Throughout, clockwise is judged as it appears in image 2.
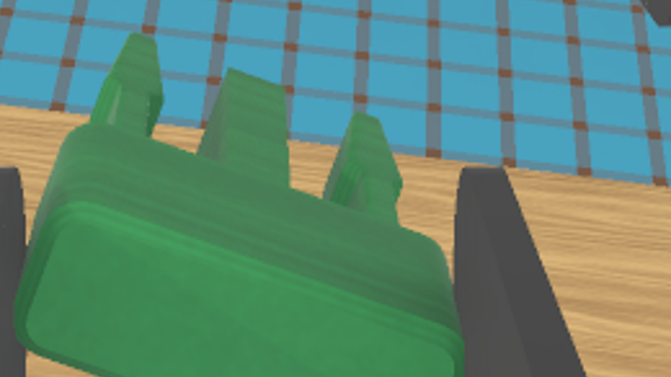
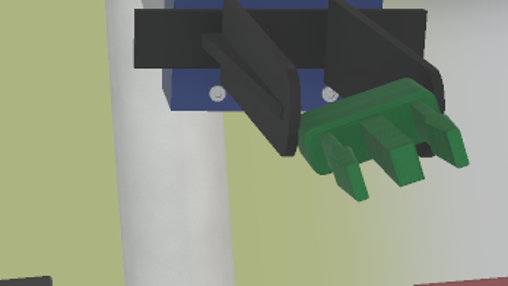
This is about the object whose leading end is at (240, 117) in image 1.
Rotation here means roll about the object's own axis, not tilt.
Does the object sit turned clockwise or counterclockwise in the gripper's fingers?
counterclockwise
